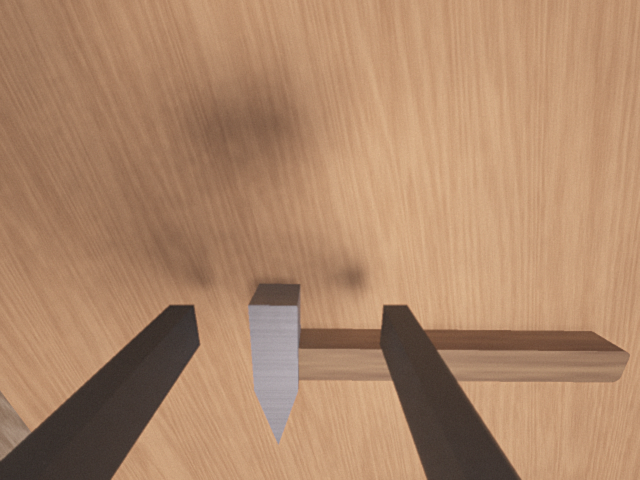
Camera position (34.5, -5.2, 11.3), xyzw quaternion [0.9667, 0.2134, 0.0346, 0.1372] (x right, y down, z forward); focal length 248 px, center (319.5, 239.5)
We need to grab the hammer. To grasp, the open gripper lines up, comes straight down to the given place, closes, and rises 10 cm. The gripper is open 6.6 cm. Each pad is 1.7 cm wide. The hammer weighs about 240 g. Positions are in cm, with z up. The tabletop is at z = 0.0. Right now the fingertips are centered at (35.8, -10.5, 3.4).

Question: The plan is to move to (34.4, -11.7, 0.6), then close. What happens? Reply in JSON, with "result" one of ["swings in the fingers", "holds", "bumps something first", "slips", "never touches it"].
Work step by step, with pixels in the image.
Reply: Open fingertips: (190, 295) and (328, 295)
Their height above the table: 0.6 cm
Way in: clear.
The fingers overlap it by 1.4 cm from their tips.
Width at the pads: 2.1 cm
Once gripped, the pads press on it head-on.
Weight: about 240 g
Center of mass: (299, 352), 3.1 cm horizontally from the middle of where it's gripped
The pads can hold that.
Answer: {"result": "holds"}

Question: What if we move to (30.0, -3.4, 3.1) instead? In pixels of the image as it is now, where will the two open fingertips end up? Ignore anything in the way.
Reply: (78, 36) and (317, 38)

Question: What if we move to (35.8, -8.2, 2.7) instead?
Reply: (227, 260) and (406, 261)
